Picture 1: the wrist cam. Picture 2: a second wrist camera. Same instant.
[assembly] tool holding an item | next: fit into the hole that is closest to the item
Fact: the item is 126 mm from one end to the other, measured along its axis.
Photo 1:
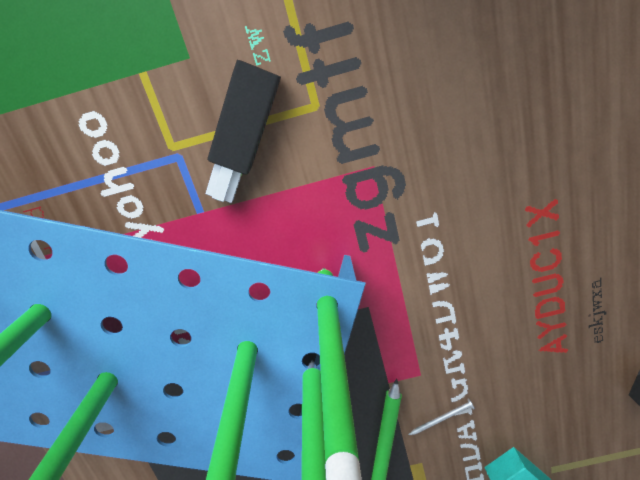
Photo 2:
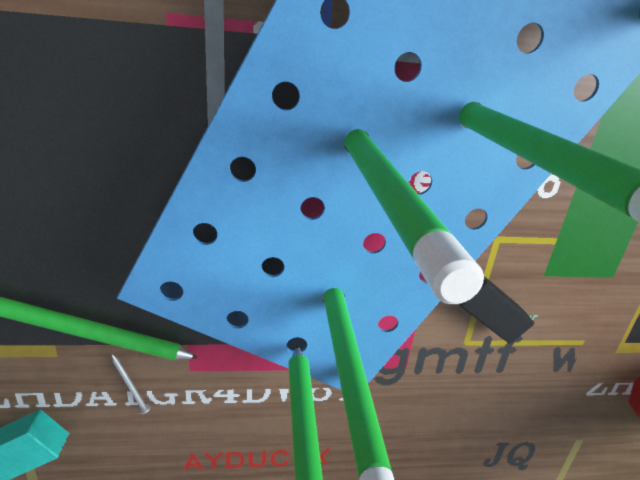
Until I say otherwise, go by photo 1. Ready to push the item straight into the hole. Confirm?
Yes. It's lined up and straight, so slide it straight in.
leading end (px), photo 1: (312, 361)
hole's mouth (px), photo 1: (311, 361)
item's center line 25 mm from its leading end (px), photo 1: (313, 401)
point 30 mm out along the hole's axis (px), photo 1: (313, 411)
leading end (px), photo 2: (296, 345)
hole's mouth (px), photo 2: (296, 345)
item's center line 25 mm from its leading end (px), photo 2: (300, 390)
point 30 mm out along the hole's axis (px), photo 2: (301, 400)
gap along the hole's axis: 0 mm
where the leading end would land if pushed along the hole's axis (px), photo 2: (296, 345)
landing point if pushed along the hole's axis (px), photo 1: (312, 360)
